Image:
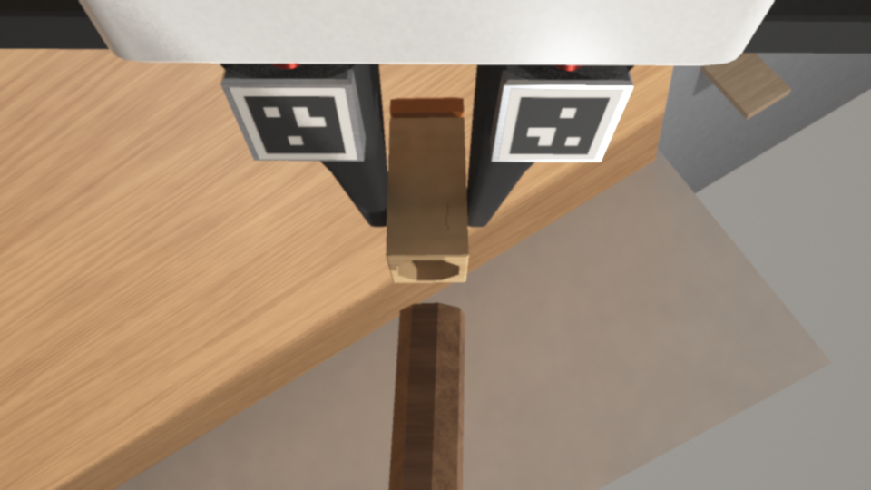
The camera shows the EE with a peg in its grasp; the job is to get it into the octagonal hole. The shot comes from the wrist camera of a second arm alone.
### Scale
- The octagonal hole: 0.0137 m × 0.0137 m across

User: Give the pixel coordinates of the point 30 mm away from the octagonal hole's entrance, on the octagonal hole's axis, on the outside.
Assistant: [428, 412]
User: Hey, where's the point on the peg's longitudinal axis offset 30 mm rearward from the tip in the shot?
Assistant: [427, 458]
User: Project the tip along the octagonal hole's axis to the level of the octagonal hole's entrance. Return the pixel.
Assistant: [432, 274]
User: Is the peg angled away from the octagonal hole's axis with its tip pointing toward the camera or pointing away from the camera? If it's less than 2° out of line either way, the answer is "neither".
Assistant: neither
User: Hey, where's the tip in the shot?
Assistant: [432, 311]
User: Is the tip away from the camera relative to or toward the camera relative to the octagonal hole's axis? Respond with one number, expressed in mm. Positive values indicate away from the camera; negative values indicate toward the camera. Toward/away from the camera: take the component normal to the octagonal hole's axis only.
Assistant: 2
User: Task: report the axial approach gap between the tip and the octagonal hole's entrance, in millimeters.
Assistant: 9 mm
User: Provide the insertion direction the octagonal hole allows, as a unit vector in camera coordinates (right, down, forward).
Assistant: [-0.01, -0.93, 0.38]
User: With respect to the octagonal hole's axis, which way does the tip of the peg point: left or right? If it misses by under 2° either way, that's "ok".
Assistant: right
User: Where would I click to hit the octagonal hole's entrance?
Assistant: [428, 270]
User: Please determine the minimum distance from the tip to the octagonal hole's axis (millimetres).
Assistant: 3 mm
